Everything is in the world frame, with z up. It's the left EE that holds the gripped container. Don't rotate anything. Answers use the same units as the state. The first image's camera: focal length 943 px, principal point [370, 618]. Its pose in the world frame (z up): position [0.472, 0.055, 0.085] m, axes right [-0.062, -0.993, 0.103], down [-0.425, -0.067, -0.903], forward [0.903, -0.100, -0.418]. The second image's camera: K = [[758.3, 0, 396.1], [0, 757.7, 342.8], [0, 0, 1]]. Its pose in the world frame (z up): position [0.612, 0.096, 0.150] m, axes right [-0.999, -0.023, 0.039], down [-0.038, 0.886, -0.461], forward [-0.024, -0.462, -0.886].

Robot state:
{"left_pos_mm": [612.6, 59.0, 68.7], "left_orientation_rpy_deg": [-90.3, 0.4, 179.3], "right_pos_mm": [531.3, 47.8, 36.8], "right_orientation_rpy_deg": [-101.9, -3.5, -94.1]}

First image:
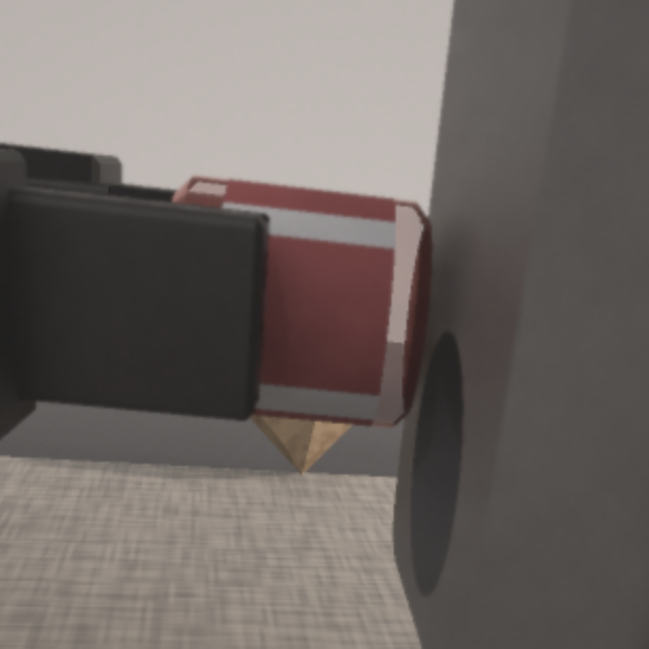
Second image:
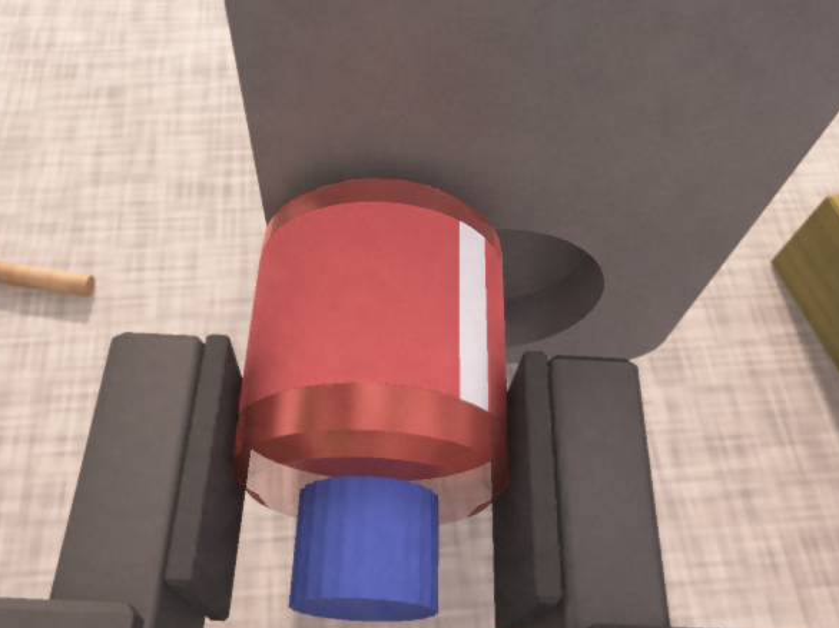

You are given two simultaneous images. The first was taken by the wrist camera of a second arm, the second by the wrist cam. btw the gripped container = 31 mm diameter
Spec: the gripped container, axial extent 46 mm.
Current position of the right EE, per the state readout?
[531.3, 47.8, 36.8]
